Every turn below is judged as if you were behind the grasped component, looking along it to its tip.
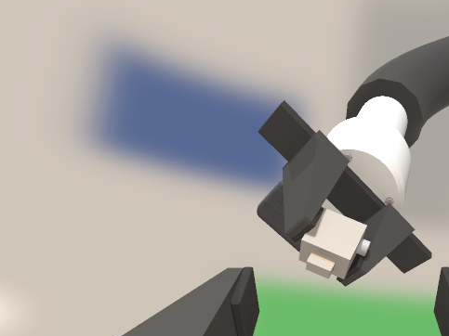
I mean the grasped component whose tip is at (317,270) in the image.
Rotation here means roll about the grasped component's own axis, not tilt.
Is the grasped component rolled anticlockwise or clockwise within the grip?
clockwise
